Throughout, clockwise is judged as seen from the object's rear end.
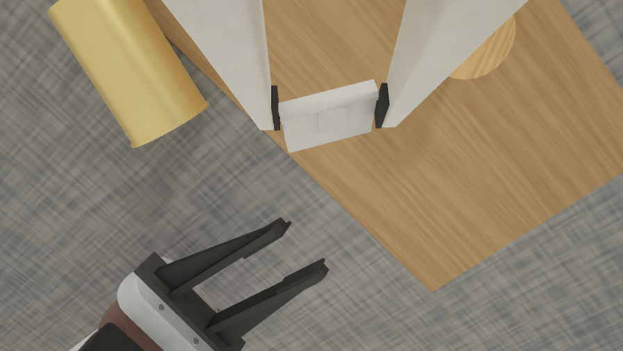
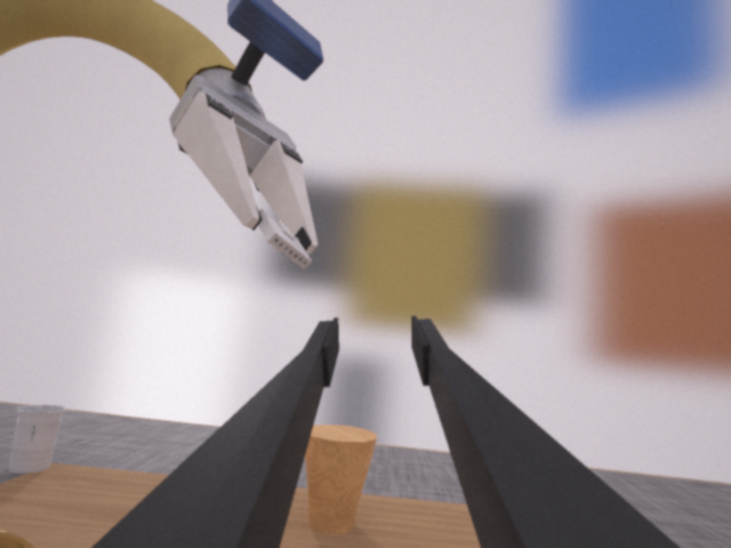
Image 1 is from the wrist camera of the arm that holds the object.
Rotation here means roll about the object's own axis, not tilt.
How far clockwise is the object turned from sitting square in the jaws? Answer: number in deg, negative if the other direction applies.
-14

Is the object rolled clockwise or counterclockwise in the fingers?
Counterclockwise
